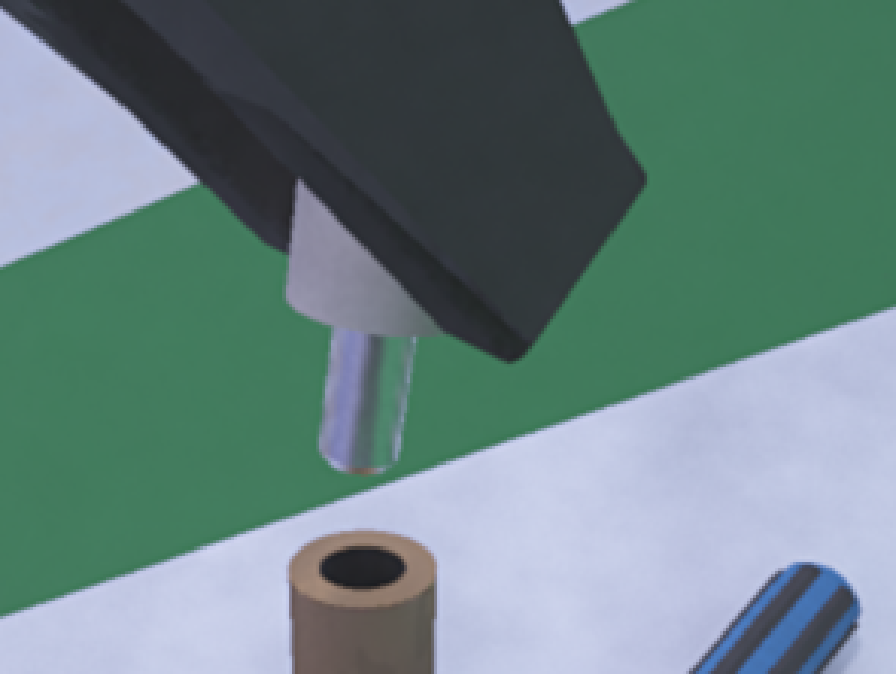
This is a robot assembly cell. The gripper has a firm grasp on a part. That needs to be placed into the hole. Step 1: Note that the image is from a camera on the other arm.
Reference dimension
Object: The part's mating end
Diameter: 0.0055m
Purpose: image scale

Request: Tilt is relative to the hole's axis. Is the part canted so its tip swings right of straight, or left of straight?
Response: Left

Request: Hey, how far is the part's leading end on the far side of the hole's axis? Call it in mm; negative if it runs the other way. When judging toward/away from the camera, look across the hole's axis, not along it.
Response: 3.4

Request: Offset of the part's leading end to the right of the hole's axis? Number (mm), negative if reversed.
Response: -0.3

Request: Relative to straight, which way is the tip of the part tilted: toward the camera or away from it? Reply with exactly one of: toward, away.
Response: toward
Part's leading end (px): [356, 463]
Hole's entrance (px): [362, 567]
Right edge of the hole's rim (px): [406, 567]
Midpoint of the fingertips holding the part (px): [440, 213]
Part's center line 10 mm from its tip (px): [376, 320]
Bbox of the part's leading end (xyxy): [329, 452, 383, 474]
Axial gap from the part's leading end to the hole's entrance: 6.3 mm
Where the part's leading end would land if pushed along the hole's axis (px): [357, 543]
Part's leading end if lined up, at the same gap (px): [361, 486]
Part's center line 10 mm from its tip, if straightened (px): [354, 323]
